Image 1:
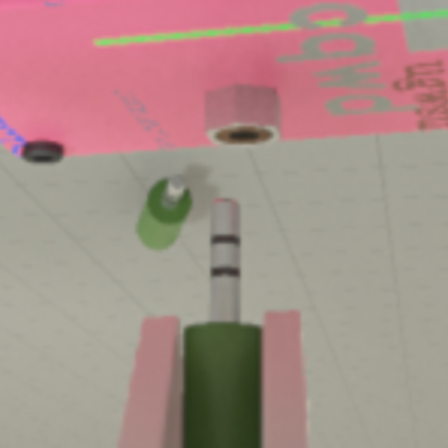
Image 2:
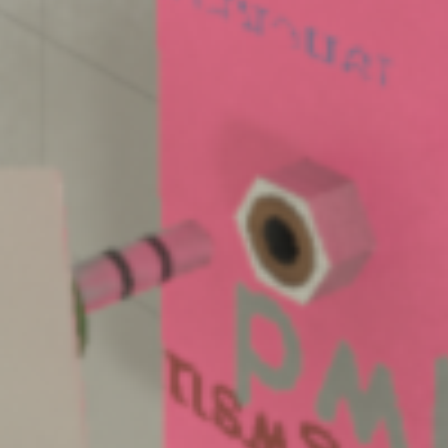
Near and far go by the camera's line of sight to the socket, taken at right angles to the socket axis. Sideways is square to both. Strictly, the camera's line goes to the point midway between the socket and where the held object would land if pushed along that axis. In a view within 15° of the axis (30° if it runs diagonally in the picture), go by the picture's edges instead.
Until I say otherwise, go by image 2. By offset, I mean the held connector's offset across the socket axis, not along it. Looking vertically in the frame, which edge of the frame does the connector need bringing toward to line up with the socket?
The bottom edge
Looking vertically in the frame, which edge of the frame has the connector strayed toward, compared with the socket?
The top edge
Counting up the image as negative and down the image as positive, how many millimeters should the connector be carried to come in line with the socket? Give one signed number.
+2.2 mm
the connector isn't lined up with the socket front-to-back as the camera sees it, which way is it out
forward, toward the camera
